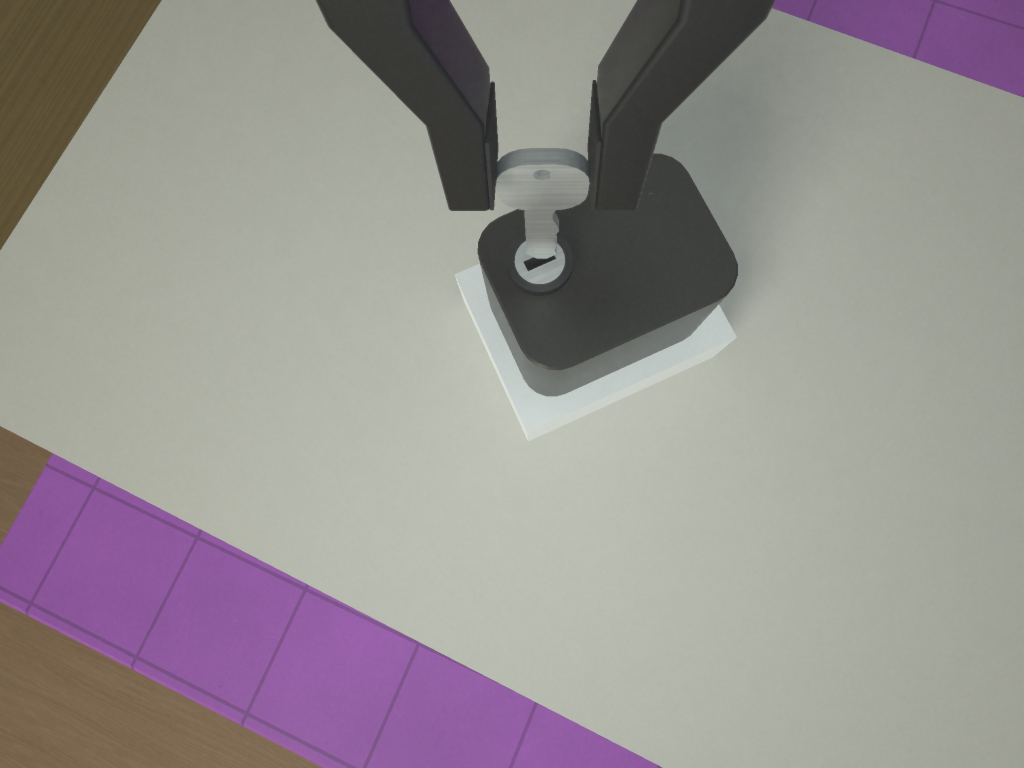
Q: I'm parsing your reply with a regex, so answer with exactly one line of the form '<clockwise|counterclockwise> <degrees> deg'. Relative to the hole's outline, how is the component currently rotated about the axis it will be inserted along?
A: clockwise 25 deg
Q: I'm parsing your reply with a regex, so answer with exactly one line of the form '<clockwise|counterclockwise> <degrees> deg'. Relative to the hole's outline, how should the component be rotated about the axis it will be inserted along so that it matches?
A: counterclockwise 25 deg
